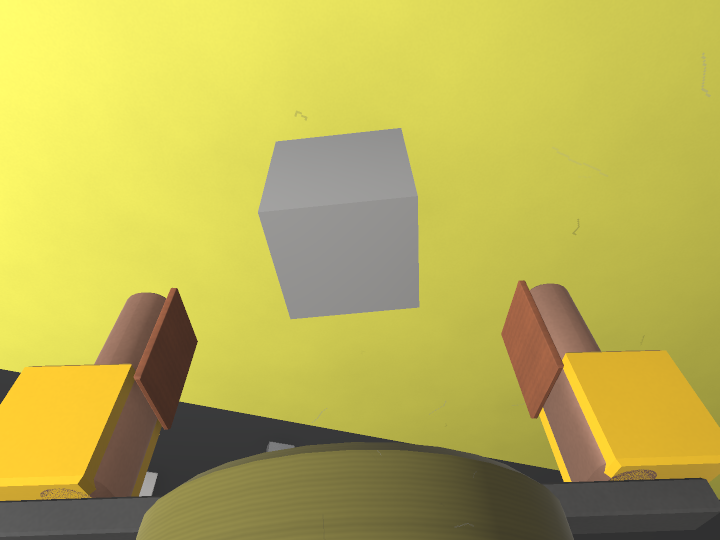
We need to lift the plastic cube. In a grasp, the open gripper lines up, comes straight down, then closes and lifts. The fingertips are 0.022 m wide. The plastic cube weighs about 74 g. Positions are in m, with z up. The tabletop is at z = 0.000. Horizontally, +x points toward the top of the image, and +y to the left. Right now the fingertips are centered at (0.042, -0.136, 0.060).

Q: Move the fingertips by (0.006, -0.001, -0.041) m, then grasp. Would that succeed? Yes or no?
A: Yes
